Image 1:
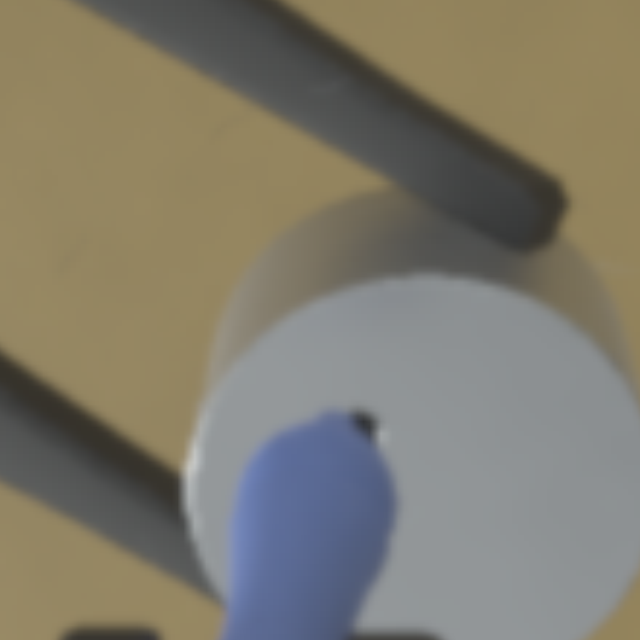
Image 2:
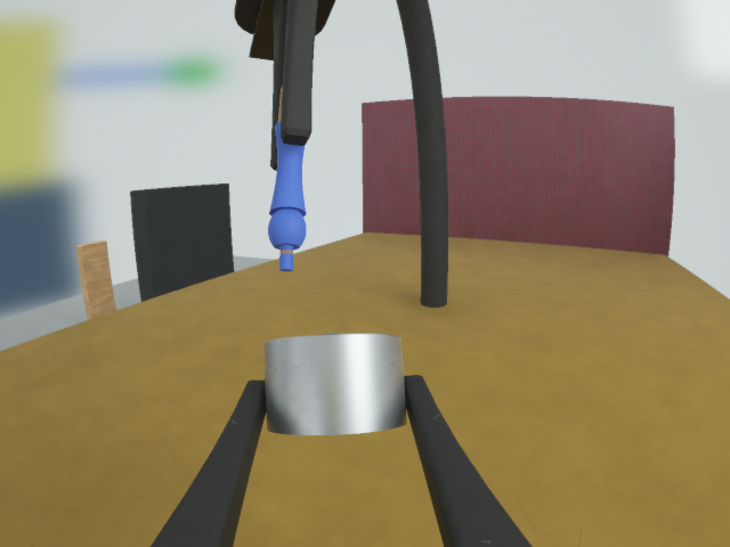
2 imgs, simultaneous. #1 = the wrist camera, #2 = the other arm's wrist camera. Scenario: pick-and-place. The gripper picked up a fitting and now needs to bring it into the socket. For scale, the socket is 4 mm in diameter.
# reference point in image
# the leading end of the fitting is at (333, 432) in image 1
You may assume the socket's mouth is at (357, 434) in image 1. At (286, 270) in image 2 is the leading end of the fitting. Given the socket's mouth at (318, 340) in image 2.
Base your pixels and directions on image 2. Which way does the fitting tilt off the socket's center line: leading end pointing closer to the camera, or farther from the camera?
farther
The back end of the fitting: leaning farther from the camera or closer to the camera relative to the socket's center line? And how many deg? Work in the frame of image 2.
closer, 4 deg
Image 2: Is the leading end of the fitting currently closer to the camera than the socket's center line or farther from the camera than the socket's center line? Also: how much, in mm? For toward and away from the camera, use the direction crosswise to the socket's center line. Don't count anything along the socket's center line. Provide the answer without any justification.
closer, 4 mm
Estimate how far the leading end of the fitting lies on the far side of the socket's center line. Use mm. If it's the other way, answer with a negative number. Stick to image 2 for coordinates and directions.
-4
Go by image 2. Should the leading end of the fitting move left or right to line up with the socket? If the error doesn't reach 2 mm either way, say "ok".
right
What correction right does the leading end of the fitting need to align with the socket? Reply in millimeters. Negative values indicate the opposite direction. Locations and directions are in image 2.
+8
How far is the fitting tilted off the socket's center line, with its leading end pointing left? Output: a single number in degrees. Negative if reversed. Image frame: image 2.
+1
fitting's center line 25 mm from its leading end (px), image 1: (294, 602)
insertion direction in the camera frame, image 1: [-0.01, -0.25, 0.97]
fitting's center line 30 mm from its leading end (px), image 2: (289, 171)
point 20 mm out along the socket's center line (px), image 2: (315, 269)
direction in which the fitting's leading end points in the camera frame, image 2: [0.02, 0.98, -0.21]
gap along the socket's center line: 19 mm
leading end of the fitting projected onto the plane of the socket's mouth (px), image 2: (287, 339)
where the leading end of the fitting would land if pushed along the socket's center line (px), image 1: (339, 334)
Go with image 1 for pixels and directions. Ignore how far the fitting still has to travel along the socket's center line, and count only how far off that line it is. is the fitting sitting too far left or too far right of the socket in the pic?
too far left
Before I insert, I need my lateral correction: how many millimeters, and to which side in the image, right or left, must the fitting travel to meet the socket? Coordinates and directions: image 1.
2 mm, right
